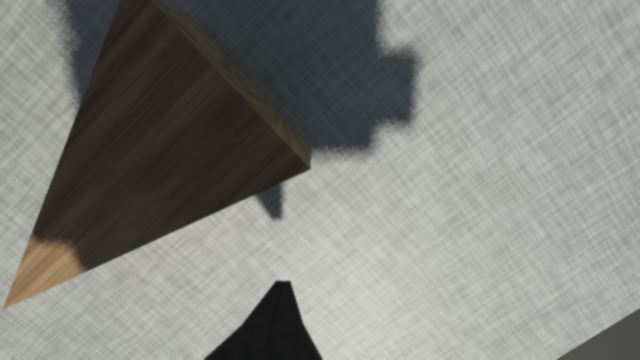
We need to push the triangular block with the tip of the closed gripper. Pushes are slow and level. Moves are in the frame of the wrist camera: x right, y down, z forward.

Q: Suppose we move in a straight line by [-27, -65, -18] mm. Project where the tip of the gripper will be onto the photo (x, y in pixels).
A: [175, 90]

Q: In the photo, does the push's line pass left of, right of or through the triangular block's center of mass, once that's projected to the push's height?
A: Right of it

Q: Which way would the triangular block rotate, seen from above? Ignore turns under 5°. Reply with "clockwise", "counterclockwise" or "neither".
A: counterclockwise

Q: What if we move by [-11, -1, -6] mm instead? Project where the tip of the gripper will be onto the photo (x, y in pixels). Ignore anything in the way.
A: [247, 306]

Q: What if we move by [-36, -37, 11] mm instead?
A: [189, 188]
